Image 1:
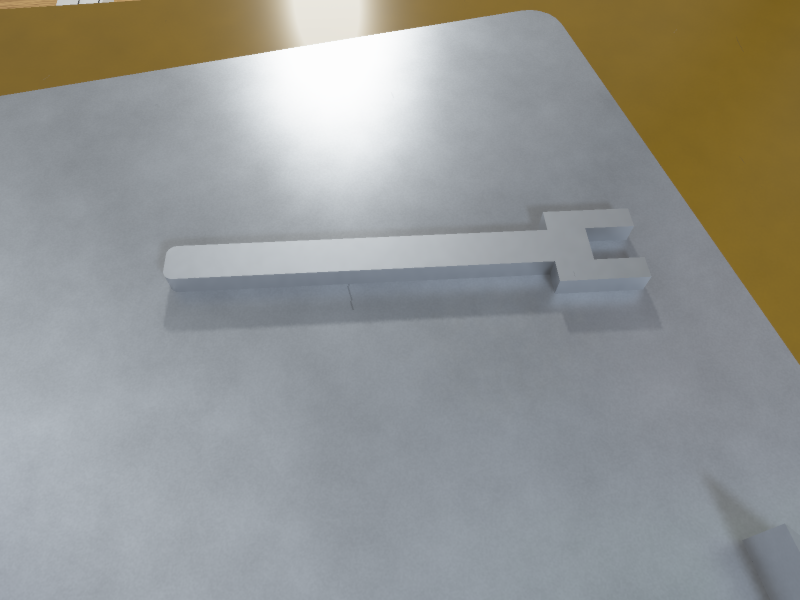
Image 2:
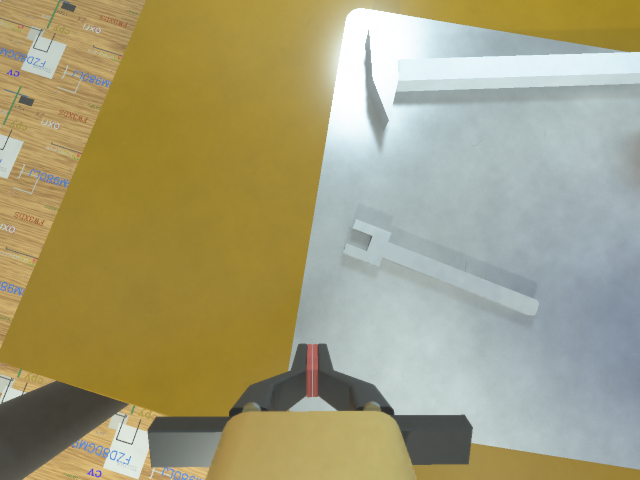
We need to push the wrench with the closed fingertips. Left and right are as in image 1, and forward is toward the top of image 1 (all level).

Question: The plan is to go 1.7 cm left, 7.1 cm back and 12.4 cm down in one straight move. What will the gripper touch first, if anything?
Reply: Nothing
